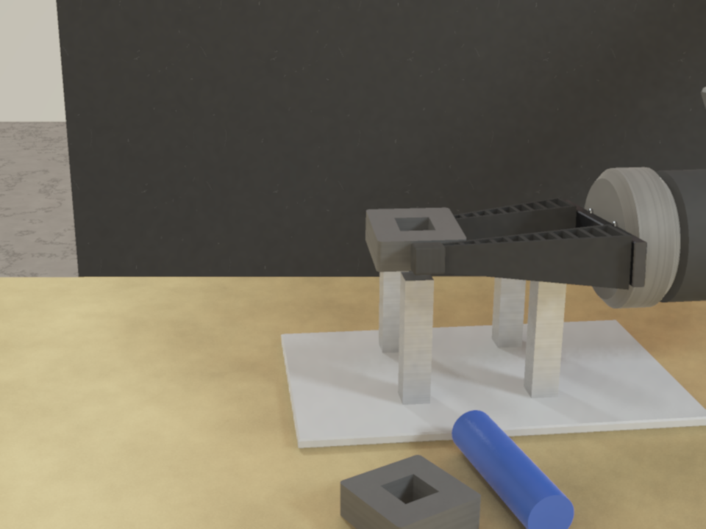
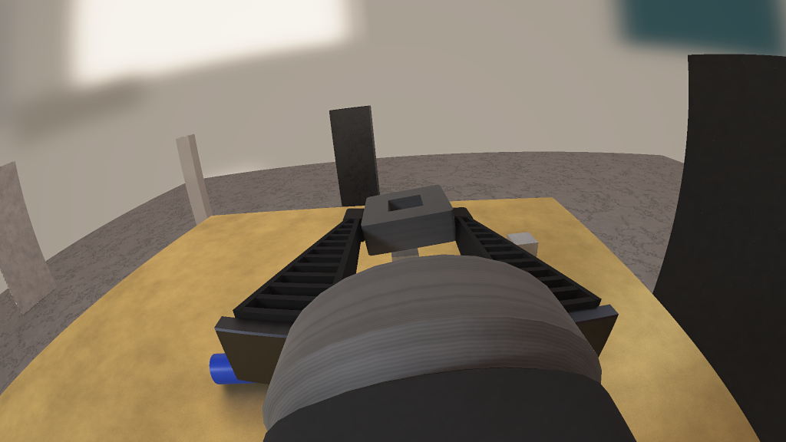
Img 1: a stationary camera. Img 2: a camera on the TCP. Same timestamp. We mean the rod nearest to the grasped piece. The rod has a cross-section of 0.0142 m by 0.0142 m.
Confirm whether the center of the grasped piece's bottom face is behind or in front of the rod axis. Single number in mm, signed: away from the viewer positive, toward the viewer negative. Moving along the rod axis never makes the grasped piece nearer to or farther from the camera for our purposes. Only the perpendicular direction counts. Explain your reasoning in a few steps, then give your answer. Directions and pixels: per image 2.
Image 2: bottom at (409, 230), rod at (404, 249)
Image 1: bottom at (413, 253), rod at (417, 276)
Let g be the gap along the axis, d the offset away from image 2's camera, and s the offset to the right in image 2
s ≈ 3.6 mm
In image 2 it looks 10.1 mm out along the axis: 0.89 g + 0.46 d - 0.01 s = 10.1
In image 1 it looks -2.1 mm across the axis (right is positive): -0.99 d - 0.17 s = -2.1
Solving: g = 10.6 mm, d = 1.5 mm
Final answer: 1.5
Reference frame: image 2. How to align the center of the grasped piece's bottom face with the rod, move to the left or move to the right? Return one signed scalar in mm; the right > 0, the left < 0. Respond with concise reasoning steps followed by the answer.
Bottom at (409, 230), rod at (404, 249)
Gap along the axis ≈ 10.6 mm
Pushed straight on, it lands at (411, 248)
Its miss has a component of 6.6 px to the right
Scale that way ≈ 1.84 px/mm
Offset = 6.6 / 1.84 = 3.6 mm
Final answer: -3.6
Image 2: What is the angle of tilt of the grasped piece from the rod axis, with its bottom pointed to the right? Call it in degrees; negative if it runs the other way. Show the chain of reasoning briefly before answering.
Bottom at (409, 230)
10 mm back along its center line: (406, 213)
If it were straight, that would be at (408, 212)
The difference has a component of 1.9 px to the left
At about 1.93 px/mm, that's 1.9 / 1.93 = 1.0 mm
Its rear end leans asin(1.0 / 10) = 6° that way, so its bottom points to the right
Final answer: 6
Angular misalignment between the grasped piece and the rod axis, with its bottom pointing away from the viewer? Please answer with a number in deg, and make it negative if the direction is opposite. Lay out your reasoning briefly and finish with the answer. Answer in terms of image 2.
Bottom at (409, 230)
10 mm back along its center line: (406, 213)
If it were straight, that would be at (408, 212)
The difference has a component of 0.1 px toward the viewer
At about 0.68 px/mm, that's 0.1 / 0.68 = 0.1 mm
Its rear end leans asin(0.1 / 10) = 1° that way, so its bottom points away from the viewer
Final answer: 1
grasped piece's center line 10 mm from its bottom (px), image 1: (414, 234)
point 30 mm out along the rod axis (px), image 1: (418, 217)
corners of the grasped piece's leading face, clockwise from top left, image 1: (364, 238), (446, 236), (465, 269), (376, 272)
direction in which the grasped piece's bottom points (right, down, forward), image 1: [-0.02, 0.91, 0.40]
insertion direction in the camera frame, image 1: [-0.01, 0.95, 0.31]
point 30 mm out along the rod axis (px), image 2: (400, 197)
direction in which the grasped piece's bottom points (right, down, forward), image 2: [0.18, 0.91, 0.38]
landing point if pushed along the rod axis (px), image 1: (412, 273)
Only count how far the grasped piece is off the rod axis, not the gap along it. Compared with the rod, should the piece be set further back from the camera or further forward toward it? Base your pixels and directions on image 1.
Further forward
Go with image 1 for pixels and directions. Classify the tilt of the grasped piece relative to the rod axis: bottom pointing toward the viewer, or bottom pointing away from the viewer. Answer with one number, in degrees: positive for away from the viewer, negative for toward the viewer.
5
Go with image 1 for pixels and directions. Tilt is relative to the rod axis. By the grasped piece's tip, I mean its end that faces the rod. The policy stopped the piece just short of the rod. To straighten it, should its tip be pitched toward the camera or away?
Its tip should be pitched toward the camera.
